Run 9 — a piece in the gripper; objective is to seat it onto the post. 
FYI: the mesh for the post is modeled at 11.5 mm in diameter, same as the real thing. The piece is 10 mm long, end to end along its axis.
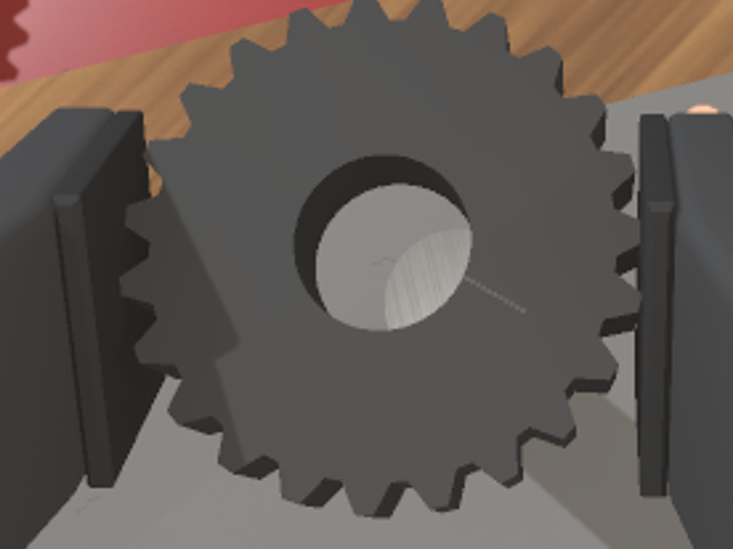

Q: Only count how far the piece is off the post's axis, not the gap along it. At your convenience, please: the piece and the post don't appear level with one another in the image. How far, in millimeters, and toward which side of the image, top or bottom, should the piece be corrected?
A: Toward the bottom, 2.9 mm
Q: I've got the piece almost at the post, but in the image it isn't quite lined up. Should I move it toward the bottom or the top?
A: bottom
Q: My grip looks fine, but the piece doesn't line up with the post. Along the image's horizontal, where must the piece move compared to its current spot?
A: To the right of it.
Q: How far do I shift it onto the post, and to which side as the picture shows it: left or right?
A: 4.8 mm to the right
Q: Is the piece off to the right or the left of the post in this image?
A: The left
